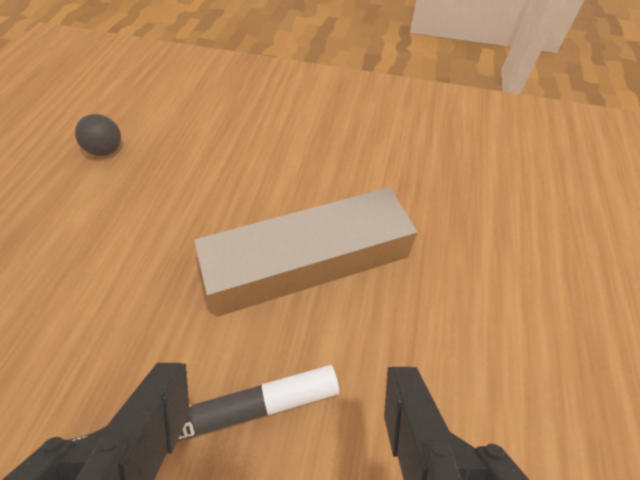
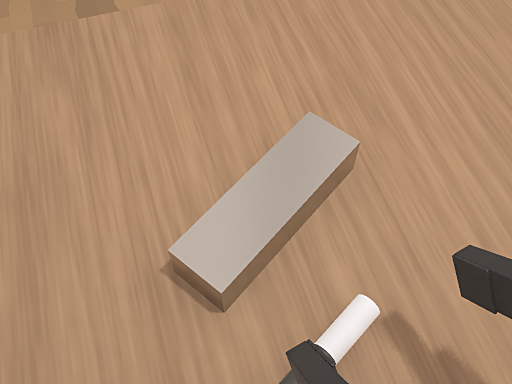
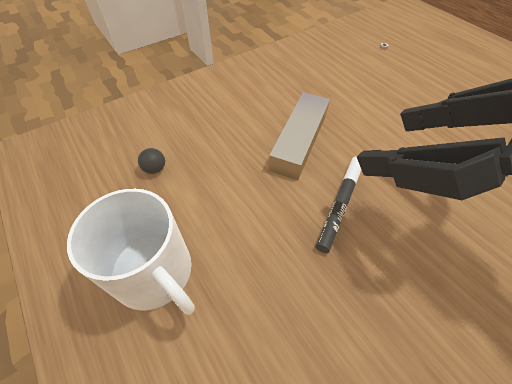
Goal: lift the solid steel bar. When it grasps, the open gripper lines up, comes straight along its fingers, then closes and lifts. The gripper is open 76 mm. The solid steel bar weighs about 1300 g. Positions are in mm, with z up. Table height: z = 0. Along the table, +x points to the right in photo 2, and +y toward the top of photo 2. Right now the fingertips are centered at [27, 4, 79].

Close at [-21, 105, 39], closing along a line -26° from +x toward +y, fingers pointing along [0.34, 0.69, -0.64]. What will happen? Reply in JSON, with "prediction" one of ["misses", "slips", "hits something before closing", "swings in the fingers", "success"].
{"prediction": "slips"}
